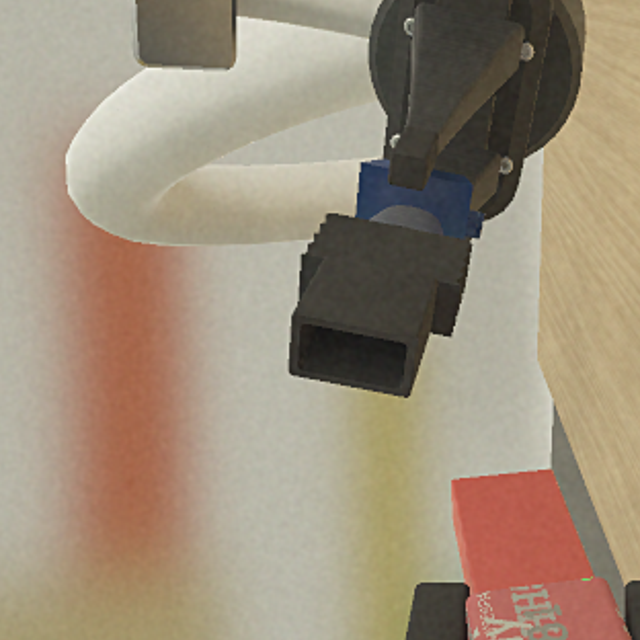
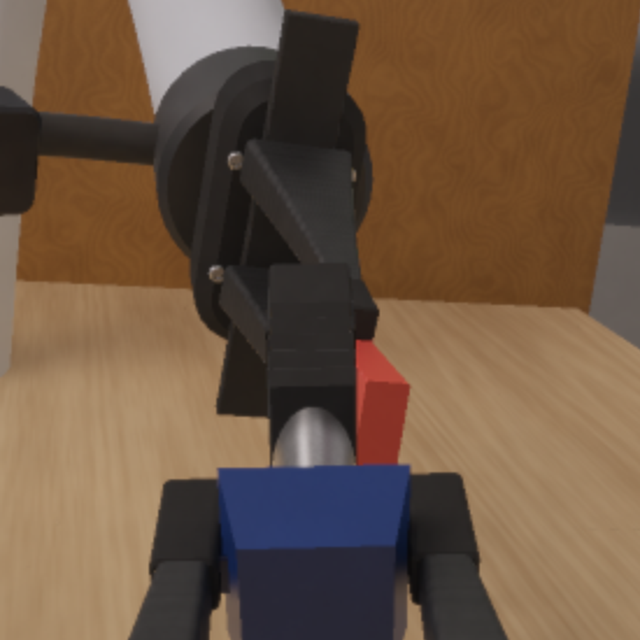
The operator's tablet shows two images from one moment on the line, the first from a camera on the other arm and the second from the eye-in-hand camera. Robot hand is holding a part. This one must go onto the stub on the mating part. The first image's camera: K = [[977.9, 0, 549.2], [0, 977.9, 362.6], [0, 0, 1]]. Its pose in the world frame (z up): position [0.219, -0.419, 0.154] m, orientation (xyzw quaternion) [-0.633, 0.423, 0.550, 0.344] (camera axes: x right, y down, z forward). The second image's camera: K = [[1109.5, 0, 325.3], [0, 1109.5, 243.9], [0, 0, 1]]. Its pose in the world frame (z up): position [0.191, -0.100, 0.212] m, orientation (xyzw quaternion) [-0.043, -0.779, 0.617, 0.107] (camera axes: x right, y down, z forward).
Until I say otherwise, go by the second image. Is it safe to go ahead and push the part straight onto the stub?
Not yet. Swing the part's tail end 10° right and 13° toward the top of the picture, pivoting on its leading end. Turn it 11° clockwise, as seen from its tail end. Shift the part 0.0164 m right and 0.0251 m toward the bottom of the picture. Then push it straight on.
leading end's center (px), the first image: (351, 356)
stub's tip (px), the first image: (502, 496)
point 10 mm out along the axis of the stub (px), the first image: (494, 466)
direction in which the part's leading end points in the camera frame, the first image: [-0.06, 0.53, -0.84]
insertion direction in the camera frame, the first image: [0.19, 0.40, -0.90]
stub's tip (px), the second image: (381, 426)
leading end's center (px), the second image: (310, 321)
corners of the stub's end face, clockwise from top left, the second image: (366, 380), (411, 384), (396, 470), (352, 467)
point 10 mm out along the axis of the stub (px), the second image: (396, 446)
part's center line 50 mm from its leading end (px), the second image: (315, 523)
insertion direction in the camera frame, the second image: [-0.21, -0.20, 0.96]
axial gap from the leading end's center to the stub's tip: 0.0162 m
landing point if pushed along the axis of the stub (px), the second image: (292, 297)
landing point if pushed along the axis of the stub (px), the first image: (353, 398)
